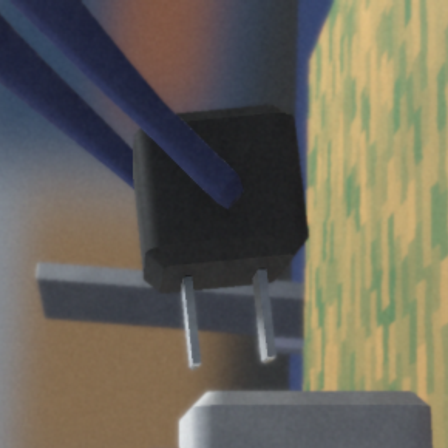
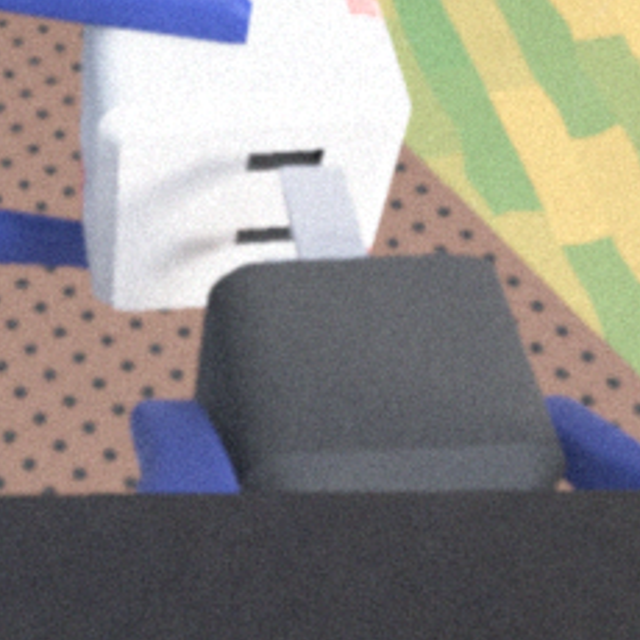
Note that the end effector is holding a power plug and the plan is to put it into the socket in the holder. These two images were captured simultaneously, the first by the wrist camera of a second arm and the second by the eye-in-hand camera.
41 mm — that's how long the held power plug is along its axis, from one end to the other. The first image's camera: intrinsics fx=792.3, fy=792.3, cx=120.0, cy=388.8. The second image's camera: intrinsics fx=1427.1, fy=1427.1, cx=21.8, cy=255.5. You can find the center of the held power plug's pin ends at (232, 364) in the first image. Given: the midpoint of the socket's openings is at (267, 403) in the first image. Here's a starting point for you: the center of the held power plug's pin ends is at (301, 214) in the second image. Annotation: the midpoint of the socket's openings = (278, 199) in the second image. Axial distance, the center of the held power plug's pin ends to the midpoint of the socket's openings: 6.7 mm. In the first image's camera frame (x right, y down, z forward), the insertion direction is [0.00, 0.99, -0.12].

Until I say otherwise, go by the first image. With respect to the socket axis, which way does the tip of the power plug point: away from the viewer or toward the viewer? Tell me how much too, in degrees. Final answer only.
2° away
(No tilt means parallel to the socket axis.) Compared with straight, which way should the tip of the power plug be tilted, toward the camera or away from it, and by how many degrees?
Toward the camera, 2°
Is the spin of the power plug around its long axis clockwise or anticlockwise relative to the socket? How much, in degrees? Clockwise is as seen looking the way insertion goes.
1° clockwise
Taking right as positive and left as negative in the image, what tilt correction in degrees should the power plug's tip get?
-5°
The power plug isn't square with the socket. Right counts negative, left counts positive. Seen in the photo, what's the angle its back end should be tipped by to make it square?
-5°
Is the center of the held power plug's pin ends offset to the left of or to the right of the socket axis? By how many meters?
0.0057 m left
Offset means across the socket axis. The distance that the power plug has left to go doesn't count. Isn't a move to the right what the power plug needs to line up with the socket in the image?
Yes
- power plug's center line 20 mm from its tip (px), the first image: (219, 251)
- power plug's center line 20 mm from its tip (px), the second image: (339, 368)
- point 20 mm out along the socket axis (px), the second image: (313, 353)
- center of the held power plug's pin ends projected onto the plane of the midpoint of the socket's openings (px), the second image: (289, 164)
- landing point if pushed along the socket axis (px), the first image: (233, 403)
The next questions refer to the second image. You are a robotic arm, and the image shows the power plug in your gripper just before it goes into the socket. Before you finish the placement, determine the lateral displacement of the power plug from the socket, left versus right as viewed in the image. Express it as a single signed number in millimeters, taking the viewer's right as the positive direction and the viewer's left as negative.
+2.0 mm
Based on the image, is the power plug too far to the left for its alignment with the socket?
No
